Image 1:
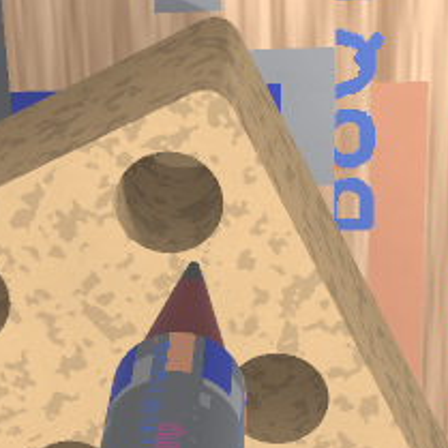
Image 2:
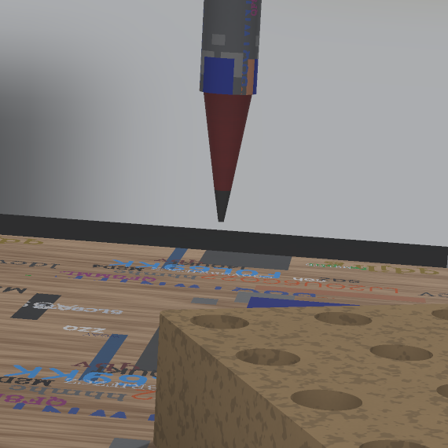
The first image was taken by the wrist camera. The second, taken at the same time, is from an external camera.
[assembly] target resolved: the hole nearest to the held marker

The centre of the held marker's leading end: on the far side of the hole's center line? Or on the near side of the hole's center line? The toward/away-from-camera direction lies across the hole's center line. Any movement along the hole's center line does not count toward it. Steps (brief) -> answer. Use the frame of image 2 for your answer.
Image 2: leading end at (221, 221), hole at (219, 321)
Image 1: leading end at (193, 266), hole at (168, 203)
Let g be the gap along the axis, d the offset away from image 2's camera, and s the offset to the right in image 2
s ≈ -1.3 mm
In image 2 it looks 29.8 mm out along the axis: 0.97 g + 0.23 d = 29.8
In image 1 it looks 5.1 mm across the axis (right is positive): 0.96 d + 0.28 s = 5.1
Solving: g = 29.4 mm, d = 5.7 mm
Final answer: Far side
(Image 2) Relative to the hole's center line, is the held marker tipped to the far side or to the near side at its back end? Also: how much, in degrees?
0°
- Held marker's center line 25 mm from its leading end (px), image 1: (184, 343)
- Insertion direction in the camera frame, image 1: [0.10, -0.47, 0.88]
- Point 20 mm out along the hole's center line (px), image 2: (223, 255)
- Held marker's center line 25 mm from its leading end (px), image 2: (225, 138)
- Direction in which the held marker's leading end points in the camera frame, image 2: [-0.05, 0.99, 0.16]
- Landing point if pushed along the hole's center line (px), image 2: (215, 317)
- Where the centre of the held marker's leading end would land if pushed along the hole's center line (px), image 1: (202, 192)
